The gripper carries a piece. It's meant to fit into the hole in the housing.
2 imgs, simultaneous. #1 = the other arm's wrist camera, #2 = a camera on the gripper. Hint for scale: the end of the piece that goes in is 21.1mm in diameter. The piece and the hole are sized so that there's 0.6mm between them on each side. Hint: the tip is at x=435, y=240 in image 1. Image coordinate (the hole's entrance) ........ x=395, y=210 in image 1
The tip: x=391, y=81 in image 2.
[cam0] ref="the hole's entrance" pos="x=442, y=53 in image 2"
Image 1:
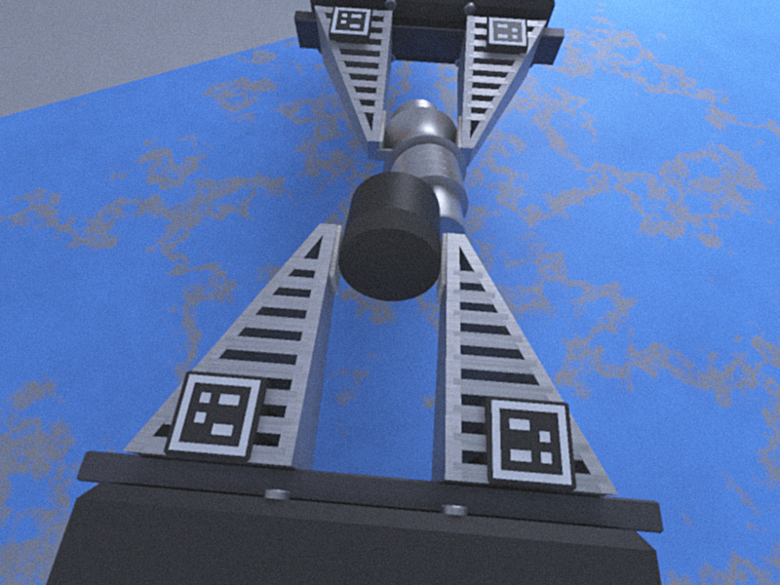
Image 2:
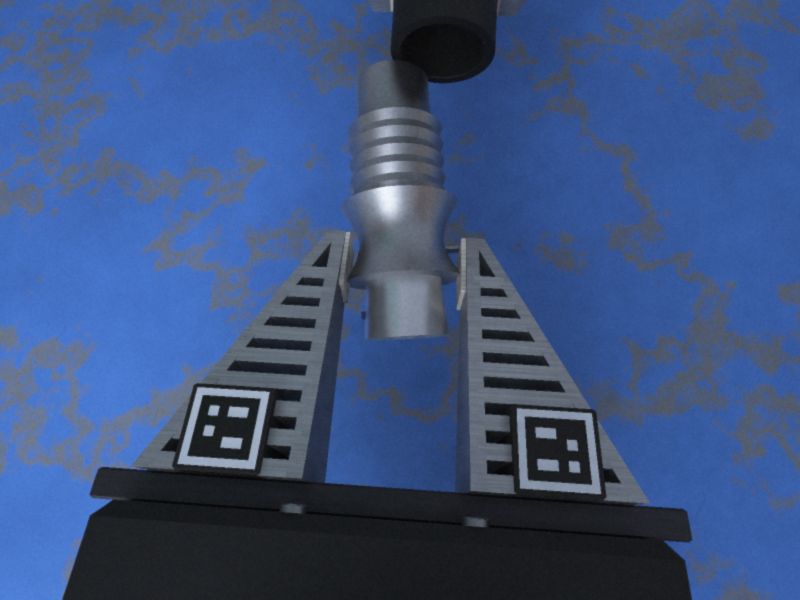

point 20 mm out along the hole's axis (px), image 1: x=398, y=174
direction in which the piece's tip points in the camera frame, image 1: [0.05, 0.75, -0.66]
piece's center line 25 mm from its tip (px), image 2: x=396, y=163
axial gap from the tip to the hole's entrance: 1.4 mm
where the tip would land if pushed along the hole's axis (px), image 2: x=392, y=77
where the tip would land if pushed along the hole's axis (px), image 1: x=435, y=242
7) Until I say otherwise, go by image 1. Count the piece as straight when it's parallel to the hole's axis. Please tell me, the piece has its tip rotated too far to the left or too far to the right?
Too far to the right.
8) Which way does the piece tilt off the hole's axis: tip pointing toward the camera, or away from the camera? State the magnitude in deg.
away, 1°
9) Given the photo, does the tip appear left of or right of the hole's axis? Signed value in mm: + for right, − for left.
13.4
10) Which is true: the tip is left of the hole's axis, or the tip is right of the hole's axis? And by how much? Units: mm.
right, 13.4 mm
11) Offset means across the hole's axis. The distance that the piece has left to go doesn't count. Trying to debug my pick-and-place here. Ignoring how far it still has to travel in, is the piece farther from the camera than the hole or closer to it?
Farther
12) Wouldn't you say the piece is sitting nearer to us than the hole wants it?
No
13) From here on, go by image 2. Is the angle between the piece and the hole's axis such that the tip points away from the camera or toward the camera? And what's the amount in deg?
away, 1°
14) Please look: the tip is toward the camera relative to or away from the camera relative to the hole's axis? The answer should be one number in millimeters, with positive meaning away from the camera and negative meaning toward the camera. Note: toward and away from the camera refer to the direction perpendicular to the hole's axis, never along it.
12.3
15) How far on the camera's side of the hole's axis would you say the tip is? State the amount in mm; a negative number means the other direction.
-12.3
